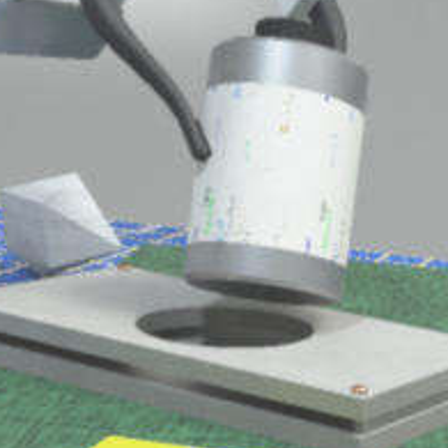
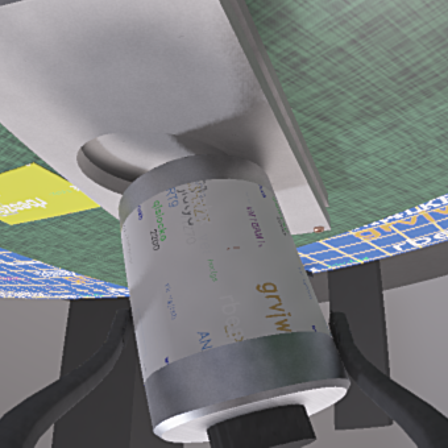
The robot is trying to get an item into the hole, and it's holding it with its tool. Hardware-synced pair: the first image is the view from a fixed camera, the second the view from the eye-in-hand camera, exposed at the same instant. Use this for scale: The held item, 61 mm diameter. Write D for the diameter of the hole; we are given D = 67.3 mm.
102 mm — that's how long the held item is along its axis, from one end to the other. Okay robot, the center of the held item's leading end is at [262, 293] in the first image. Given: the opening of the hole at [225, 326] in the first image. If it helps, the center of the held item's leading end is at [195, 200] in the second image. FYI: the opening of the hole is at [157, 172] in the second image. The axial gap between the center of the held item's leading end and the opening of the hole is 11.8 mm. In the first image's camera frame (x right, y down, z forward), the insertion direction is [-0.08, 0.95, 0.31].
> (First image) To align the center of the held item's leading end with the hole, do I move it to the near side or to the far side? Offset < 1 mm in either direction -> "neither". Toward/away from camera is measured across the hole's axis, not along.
Near side
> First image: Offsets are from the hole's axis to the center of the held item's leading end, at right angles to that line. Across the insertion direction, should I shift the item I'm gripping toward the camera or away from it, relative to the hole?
I should shift it toward the camera.
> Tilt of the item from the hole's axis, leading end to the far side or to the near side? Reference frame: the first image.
Near side
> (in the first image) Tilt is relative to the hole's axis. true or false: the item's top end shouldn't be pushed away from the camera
true
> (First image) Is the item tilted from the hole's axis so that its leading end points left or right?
Left
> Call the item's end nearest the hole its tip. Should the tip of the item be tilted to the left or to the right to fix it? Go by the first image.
The tip should be tilted to the right.
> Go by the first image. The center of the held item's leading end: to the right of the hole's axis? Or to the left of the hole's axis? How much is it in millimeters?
Right, 13.4 mm
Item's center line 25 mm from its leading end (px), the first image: [270, 228]
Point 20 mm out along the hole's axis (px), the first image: [227, 274]
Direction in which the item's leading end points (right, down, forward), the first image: [-0.12, 0.99, -0.02]
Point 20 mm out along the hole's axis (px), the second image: [153, 217]
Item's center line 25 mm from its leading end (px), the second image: [208, 253]
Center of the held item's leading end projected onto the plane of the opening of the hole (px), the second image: [196, 174]
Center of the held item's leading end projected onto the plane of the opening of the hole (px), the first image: [261, 323]
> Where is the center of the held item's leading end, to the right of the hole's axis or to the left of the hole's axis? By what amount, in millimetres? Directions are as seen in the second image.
Right, 15.7 mm
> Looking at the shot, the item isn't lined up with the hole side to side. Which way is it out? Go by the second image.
Right
